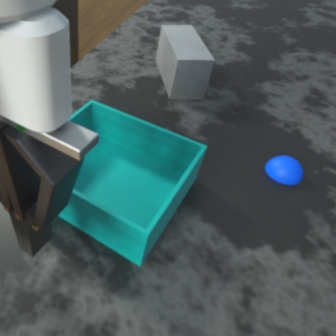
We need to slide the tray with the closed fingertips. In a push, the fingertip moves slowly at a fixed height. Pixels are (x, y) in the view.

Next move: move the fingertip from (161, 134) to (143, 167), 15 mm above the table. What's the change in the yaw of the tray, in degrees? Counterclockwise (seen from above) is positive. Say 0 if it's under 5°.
-7

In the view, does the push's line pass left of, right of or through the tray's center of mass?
Right of it

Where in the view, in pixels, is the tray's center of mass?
(111, 174)

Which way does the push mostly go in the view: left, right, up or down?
down
